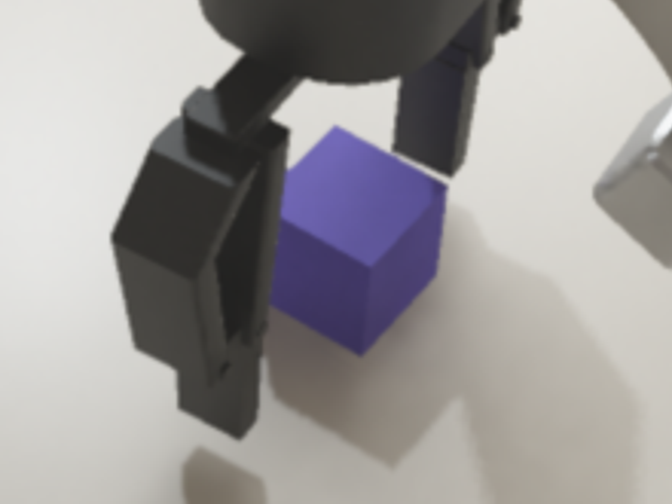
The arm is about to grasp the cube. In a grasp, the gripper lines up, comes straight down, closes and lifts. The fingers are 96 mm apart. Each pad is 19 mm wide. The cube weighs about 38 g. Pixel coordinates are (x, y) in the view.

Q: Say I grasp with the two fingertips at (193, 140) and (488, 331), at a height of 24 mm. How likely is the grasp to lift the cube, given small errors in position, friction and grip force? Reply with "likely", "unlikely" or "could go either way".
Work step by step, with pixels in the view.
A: Way in: clear.
The fingers overlap it by 11 mm from their tips.
Width at the pads: 35 mm
Once gripped, the pads press on it head-on.
Weight: about 38 g
Center of mass: (348, 239), 5 mm horizontally from the middle of where it's gripped
The pads can hold that.
Answer: likely
